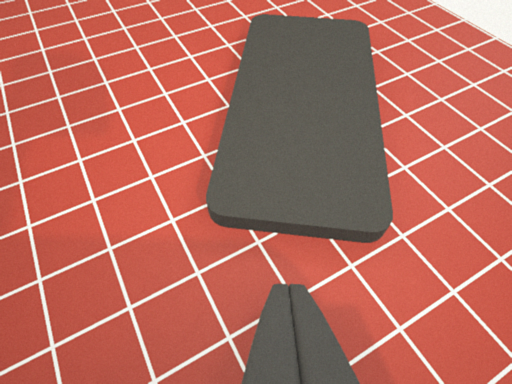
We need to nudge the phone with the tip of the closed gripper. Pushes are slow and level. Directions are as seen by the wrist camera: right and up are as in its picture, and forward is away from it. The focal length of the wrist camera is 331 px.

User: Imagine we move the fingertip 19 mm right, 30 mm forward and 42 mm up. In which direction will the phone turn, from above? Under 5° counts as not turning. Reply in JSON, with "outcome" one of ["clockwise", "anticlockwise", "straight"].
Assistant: {"outcome": "anticlockwise"}
